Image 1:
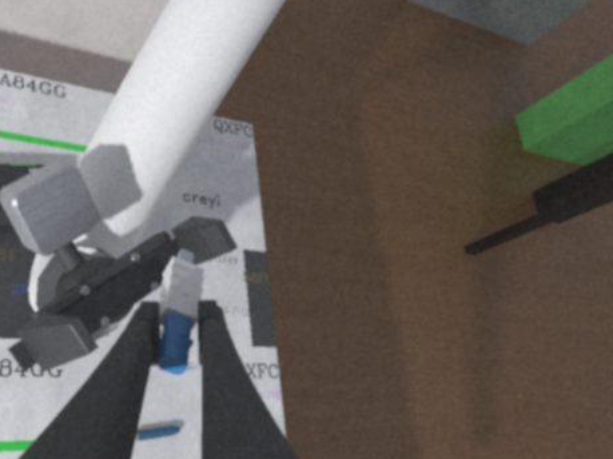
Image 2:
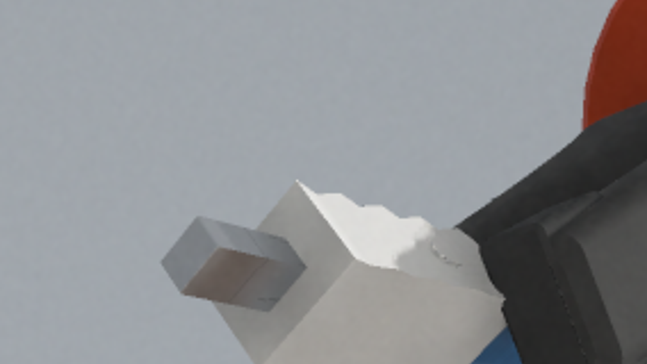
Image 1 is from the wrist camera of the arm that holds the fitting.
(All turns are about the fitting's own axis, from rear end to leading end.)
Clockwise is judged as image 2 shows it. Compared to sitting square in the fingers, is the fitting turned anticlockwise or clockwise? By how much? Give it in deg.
28 degrees anticlockwise

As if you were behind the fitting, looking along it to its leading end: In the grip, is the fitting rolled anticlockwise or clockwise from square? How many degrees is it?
28 degrees clockwise

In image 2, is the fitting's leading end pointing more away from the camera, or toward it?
toward

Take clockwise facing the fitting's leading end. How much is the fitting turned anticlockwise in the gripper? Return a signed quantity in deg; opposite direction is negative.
28
